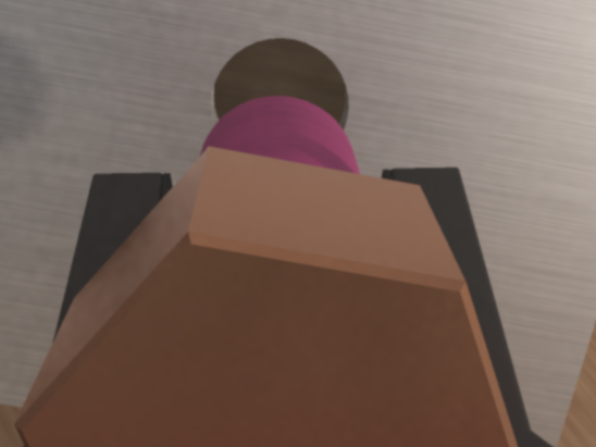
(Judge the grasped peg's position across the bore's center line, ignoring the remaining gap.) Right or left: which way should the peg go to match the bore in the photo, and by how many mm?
Right, 0.6 mm
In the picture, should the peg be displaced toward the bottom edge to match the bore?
Yes
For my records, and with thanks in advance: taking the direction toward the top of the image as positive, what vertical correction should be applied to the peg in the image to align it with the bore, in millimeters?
-0.8 mm
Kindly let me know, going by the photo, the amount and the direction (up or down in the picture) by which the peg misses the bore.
Up, 0.8 mm
